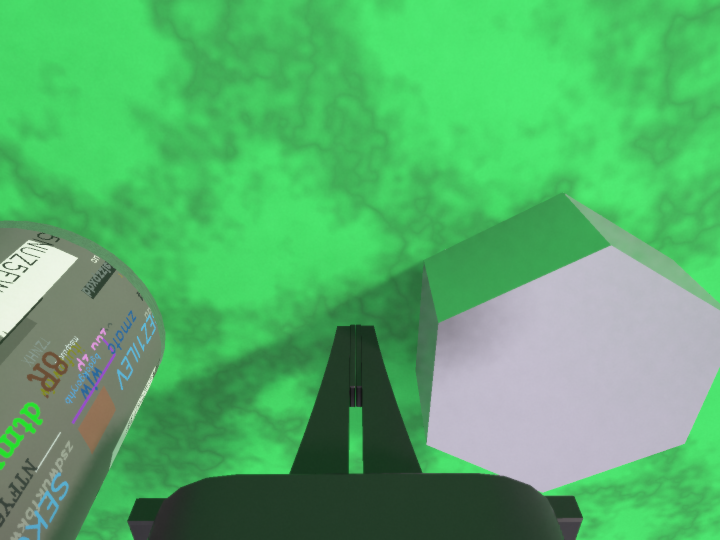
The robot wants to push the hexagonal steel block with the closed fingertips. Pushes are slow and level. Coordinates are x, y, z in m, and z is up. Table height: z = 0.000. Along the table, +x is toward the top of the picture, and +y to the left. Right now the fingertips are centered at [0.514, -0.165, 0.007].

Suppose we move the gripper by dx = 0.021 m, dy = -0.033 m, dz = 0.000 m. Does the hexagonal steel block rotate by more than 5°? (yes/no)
yes

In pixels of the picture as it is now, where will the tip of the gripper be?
[465, 276]

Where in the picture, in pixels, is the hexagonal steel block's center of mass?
[552, 350]

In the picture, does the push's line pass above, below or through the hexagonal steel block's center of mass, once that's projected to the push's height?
Above it

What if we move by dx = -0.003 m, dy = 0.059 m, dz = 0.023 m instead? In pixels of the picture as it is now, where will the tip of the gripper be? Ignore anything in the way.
[146, 393]
